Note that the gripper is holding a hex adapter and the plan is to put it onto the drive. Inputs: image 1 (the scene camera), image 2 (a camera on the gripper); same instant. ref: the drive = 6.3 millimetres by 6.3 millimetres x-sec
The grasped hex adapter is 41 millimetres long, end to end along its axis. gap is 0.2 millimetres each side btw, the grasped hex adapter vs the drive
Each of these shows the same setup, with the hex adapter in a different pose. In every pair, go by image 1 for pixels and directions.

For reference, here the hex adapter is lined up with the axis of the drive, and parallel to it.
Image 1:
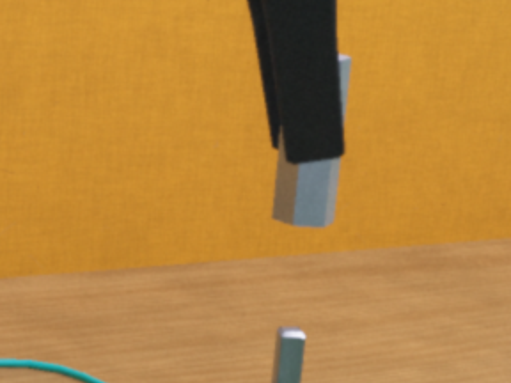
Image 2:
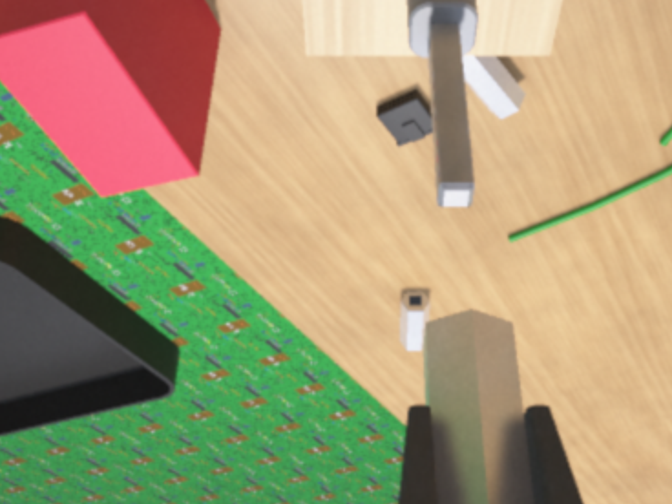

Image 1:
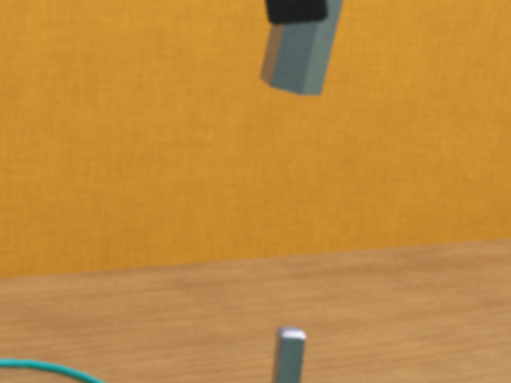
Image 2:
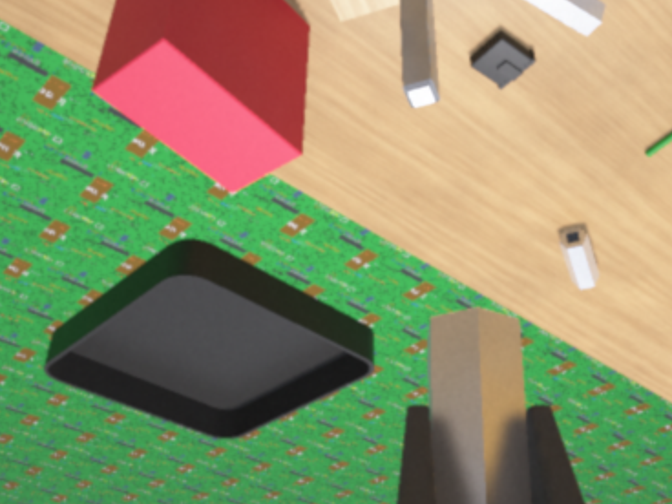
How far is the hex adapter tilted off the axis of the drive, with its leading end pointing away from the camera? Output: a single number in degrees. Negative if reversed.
2
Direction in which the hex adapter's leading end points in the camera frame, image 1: [-0.26, 0.91, 0.32]
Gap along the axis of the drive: 59.5 mm

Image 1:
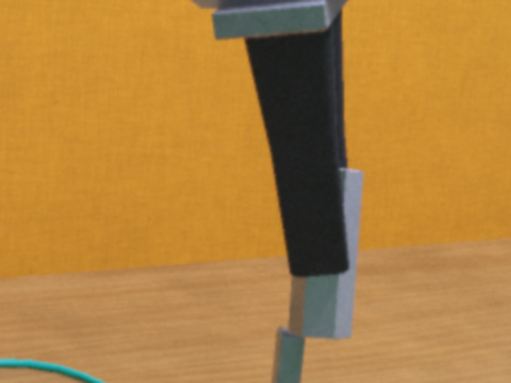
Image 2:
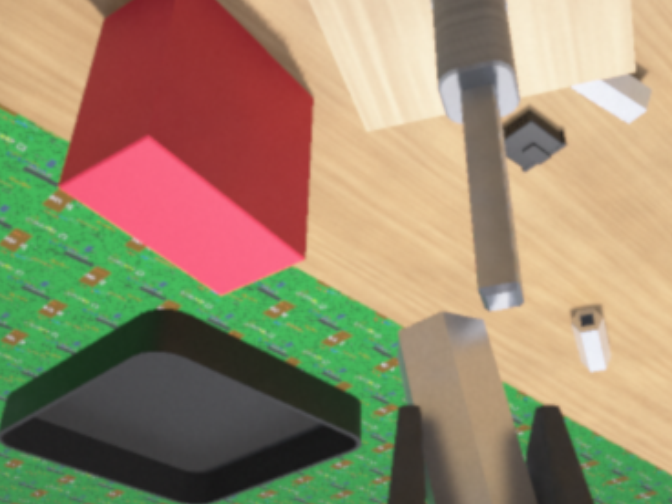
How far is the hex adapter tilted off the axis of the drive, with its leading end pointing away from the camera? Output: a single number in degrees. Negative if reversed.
-9
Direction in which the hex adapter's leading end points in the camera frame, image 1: [-0.09, 0.98, 0.16]
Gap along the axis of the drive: 1.9 mm

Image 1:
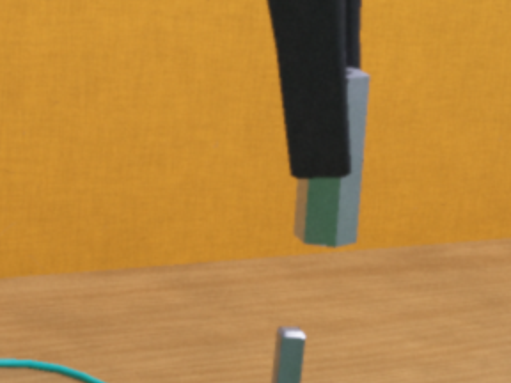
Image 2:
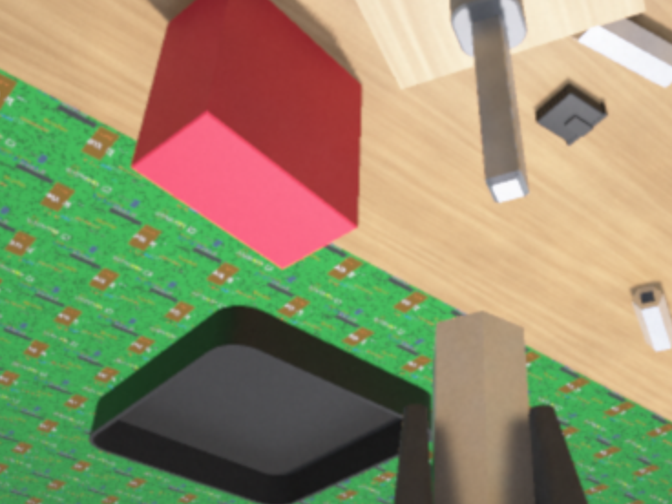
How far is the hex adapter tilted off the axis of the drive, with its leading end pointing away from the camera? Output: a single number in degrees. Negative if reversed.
2
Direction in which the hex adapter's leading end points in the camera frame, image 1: [-0.11, 0.93, 0.35]
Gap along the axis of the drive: 25.7 mm
